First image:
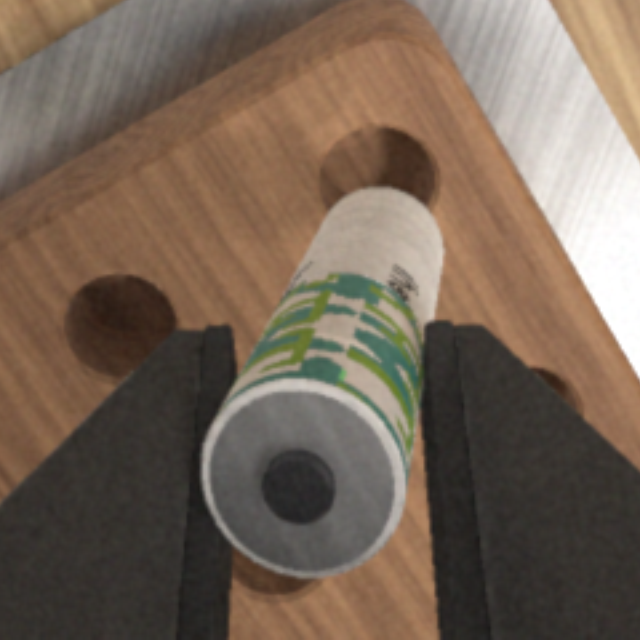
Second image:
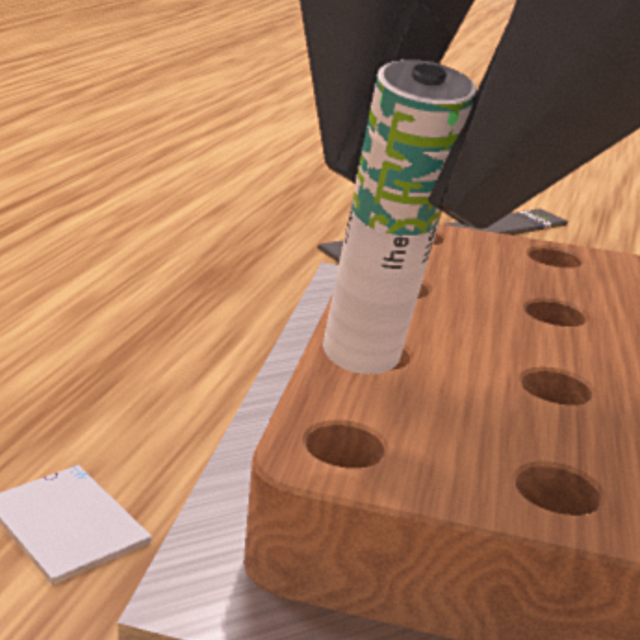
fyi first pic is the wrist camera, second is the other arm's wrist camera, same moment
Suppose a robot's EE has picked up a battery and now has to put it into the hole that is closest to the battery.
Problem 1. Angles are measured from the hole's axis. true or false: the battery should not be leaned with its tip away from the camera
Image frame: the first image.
true
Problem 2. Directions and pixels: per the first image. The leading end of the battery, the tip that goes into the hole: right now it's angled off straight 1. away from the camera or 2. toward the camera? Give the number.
1
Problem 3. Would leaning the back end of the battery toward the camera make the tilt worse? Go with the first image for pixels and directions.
Yes
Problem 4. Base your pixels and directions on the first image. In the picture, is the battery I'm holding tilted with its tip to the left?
No
